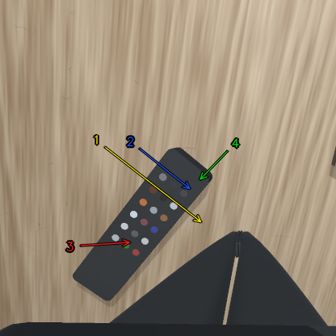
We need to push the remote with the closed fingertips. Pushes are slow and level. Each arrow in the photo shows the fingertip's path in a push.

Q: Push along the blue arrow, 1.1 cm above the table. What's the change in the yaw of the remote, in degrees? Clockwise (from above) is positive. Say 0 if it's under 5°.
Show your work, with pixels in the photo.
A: The push goes from [139, 148] to [189, 188].
In the photo, it goes mostly right.
The center of mass is at [141, 227].
The push's line passes above the center of mass.
Pushing right, above the center of mass, turns it clockwise.
Answer: 22
